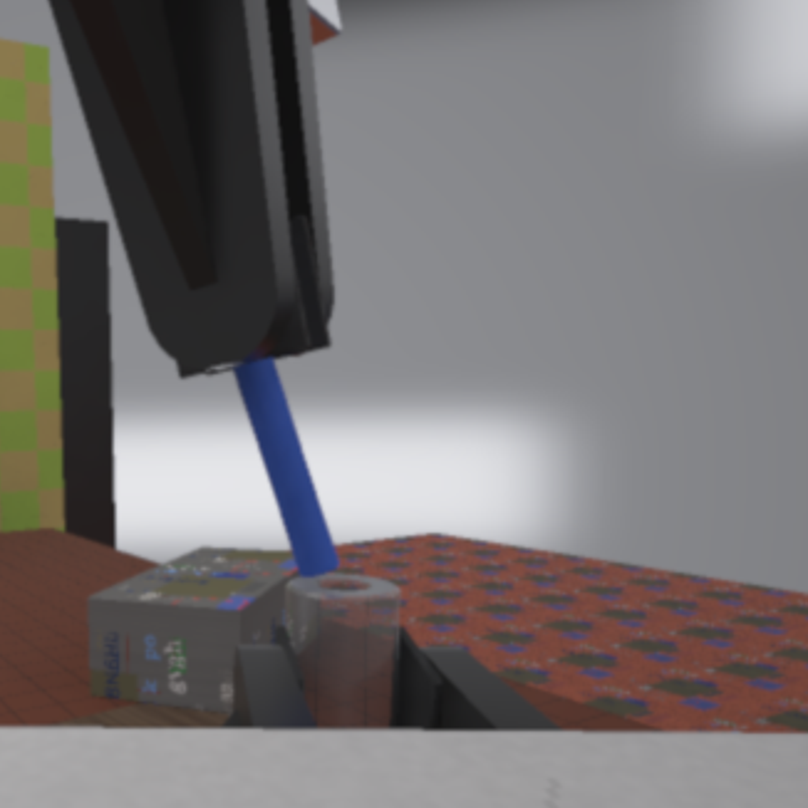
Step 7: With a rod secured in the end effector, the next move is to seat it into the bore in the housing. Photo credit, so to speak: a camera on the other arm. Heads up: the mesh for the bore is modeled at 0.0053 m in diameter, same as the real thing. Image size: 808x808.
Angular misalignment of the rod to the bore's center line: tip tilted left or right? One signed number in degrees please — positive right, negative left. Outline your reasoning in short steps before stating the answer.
Tip at [320, 571]
20 mm back along its center line: [263, 396]
If it were straight, that would be at [323, 386]
The difference has a component of 59.3 px left
At about 9.42 px/mm, that's 59.3 / 9.42 = 6.3 mm
Its back end leans asin(6.3 / 20) = 18° that way, so its tip points right
Answer: 18
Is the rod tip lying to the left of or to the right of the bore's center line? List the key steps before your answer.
Tip at [320, 571], bore at [342, 584]
Gap along the axis ≈ 1.0 mm
Pushed straight in, it lands at [320, 580]
Its miss has a component of 22.5 px left
Scale that way ≈ 9.49 px/mm
Offset = 22.5 / 9.49 = 2.4 mm
Answer: left
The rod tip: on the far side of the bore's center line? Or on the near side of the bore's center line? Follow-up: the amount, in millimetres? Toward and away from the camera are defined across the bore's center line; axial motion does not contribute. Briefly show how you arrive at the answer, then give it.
Tip at [320, 571], bore at [342, 584]
Gap along the axis ≈ 1.0 mm
Pushed straight in, it lands at [320, 580]
Its miss has a component of 3.6 px to the far side
Scale that way ≈ 1.92 px/mm
Offset = 3.6 / 1.92 = 1.9 mm
Answer: far side, 1.9 mm
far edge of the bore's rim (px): [342, 579]
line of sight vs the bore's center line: 78°
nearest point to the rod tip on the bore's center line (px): [342, 575]
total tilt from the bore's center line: 18°
